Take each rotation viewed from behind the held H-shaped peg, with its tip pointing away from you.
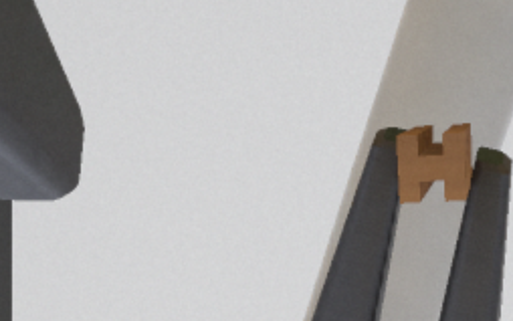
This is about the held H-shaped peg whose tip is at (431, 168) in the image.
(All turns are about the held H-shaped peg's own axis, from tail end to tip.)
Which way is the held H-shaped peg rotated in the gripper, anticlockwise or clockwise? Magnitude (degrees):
15.0° clockwise
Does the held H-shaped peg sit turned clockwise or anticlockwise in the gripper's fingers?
clockwise
